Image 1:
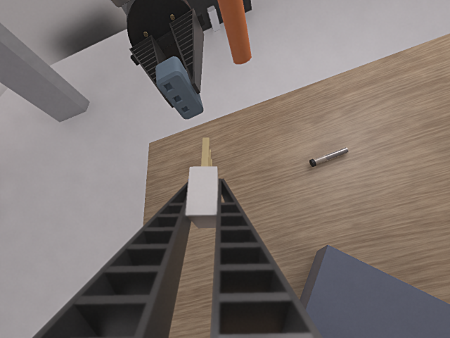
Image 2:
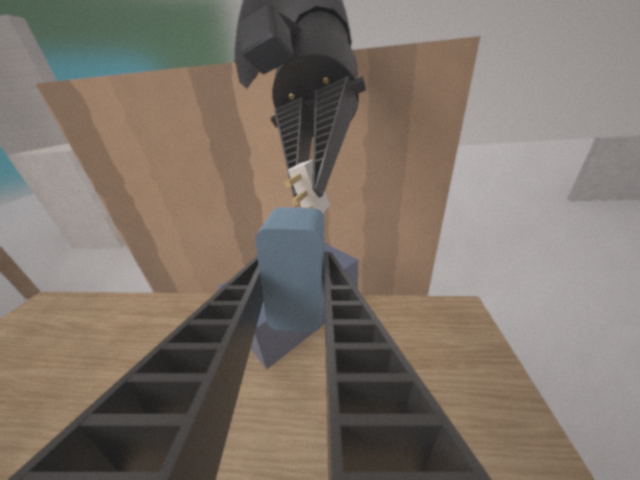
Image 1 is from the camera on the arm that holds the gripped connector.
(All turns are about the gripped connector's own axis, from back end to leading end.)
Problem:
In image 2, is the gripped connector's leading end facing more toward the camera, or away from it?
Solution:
Toward
